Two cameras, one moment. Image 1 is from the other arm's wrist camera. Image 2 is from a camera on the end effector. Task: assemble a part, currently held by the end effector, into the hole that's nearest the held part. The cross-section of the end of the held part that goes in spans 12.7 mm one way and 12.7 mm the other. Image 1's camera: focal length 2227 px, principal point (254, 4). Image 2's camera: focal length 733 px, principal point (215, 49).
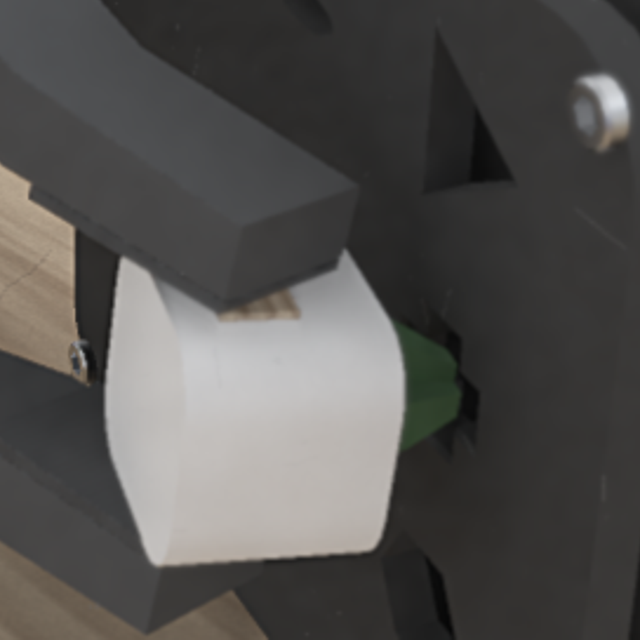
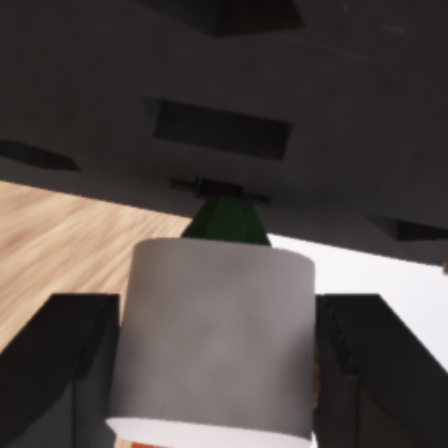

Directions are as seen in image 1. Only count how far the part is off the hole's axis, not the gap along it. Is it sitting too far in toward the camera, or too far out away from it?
Too far in toward the camera
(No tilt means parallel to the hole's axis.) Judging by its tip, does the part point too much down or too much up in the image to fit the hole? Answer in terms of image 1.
down
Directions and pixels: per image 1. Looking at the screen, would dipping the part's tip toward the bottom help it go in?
No
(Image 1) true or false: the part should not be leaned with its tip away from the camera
false
